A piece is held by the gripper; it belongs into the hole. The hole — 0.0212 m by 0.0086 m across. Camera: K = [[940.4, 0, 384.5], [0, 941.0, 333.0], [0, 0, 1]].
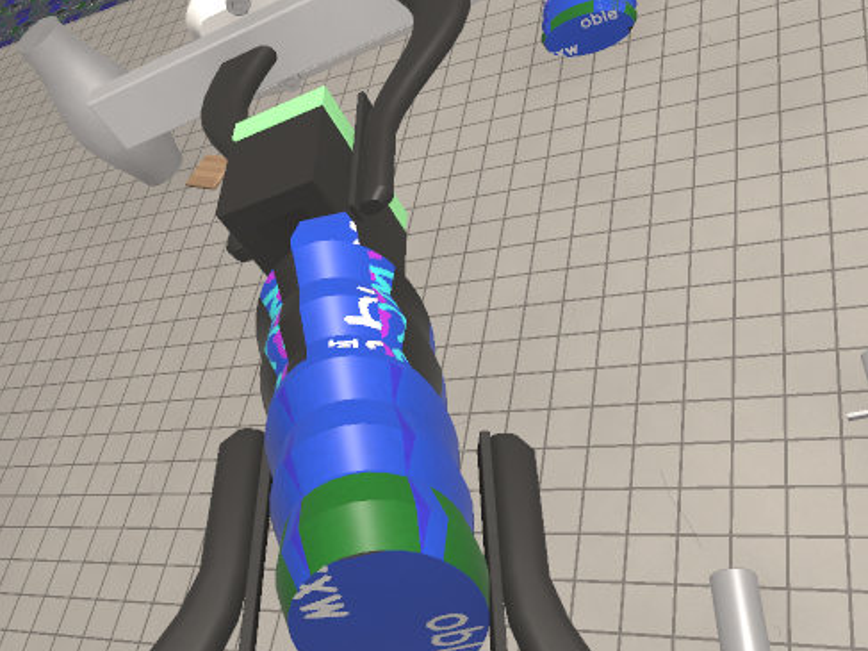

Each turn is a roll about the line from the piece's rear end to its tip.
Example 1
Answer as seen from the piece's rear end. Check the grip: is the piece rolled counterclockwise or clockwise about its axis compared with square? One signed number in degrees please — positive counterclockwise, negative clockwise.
10
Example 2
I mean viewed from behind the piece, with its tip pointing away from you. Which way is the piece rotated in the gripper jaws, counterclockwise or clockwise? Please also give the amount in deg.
counterclockwise, 10°
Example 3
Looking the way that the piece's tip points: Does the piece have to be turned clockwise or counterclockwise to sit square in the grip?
clockwise
